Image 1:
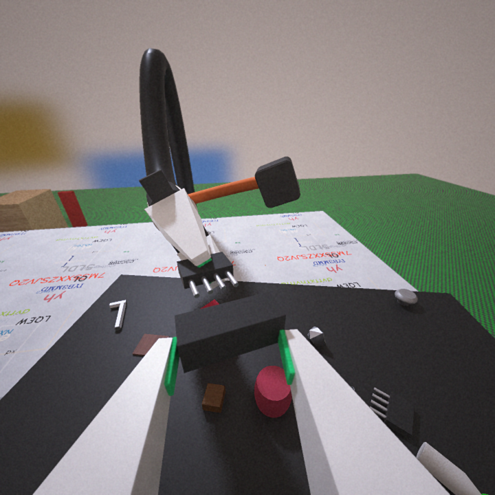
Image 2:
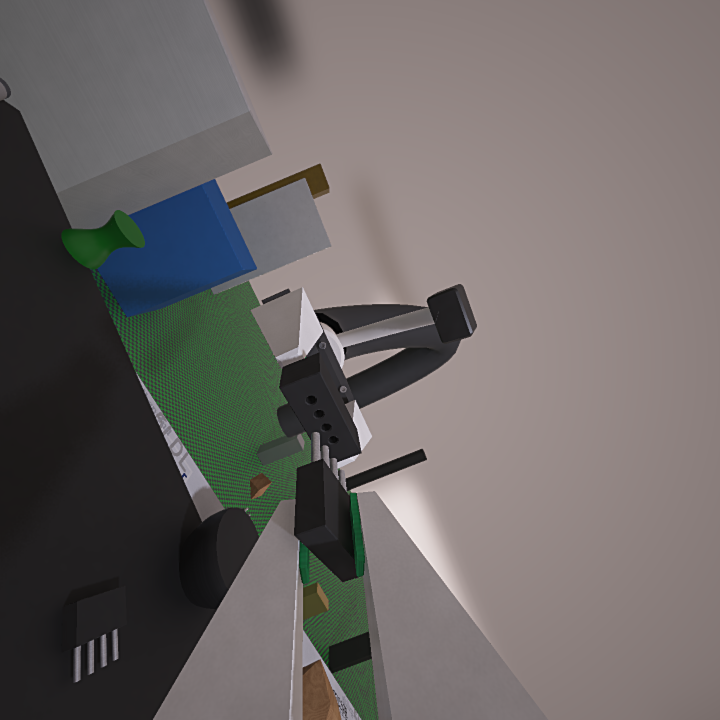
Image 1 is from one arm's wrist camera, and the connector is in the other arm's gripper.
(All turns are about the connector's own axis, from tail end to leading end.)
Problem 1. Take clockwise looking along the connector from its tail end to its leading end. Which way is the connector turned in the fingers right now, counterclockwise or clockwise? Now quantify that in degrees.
22° counterclockwise

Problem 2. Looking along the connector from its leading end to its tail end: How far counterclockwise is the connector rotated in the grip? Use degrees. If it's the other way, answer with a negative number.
-22

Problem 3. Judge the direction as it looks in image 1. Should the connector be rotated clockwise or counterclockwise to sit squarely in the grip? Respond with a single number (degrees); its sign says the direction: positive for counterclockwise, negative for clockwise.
22

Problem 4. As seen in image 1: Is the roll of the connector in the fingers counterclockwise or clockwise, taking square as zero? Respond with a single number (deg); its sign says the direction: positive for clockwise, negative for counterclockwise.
22

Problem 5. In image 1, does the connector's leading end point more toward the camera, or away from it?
Toward
